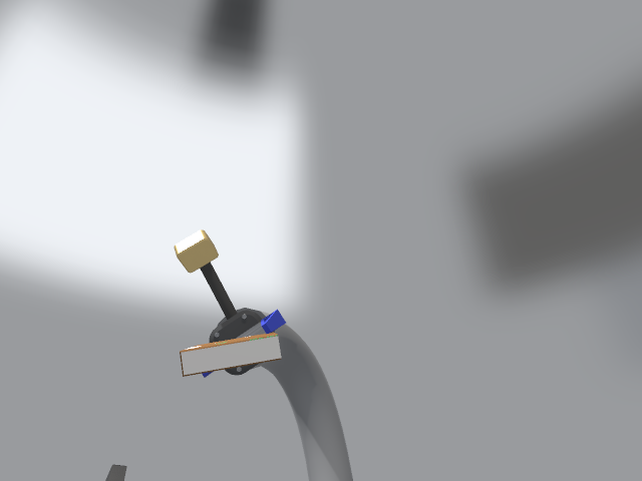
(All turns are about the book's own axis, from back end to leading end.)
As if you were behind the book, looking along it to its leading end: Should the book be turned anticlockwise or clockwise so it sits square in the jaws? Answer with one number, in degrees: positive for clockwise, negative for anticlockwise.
+24

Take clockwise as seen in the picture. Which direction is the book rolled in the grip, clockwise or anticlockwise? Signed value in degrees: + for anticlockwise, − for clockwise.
-24

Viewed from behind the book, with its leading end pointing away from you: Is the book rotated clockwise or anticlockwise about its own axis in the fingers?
anticlockwise
